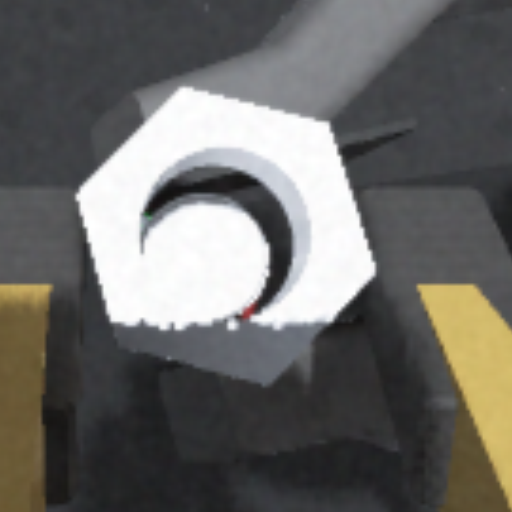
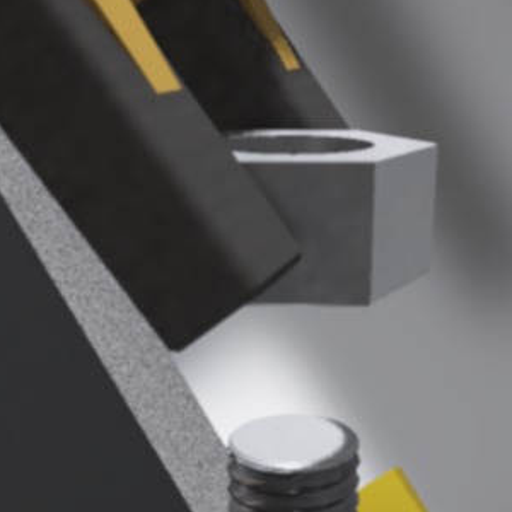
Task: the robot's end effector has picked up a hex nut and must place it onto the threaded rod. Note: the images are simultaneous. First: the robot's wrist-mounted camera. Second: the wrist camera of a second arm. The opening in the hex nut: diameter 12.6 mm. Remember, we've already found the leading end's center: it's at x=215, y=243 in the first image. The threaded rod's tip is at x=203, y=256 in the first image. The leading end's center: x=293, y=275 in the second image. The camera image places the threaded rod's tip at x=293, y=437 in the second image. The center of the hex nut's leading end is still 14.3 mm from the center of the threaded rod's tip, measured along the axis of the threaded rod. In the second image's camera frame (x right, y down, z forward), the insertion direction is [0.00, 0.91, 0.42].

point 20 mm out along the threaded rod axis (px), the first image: x=220, y=237
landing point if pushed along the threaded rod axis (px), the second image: x=293, y=437
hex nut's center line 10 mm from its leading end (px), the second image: x=293, y=146
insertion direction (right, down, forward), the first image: [0.00, 0.24, 0.97]

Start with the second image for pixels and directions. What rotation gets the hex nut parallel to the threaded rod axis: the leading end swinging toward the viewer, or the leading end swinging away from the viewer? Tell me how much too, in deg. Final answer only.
0°
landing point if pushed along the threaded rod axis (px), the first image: x=203, y=256
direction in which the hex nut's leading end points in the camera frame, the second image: [0.00, 0.91, 0.42]
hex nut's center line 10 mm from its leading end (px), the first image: x=225, y=232

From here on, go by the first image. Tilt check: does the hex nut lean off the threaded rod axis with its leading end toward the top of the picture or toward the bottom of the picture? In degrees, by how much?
0°
